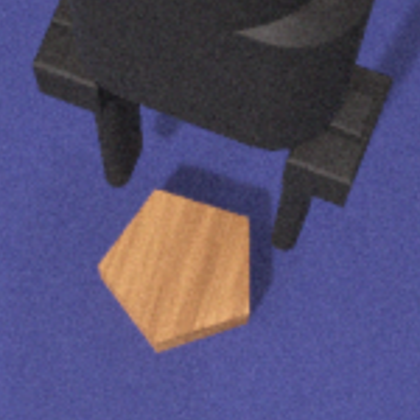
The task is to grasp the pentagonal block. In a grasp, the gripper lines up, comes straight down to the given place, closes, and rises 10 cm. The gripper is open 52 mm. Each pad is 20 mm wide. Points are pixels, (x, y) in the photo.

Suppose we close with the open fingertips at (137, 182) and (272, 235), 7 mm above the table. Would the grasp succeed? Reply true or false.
true
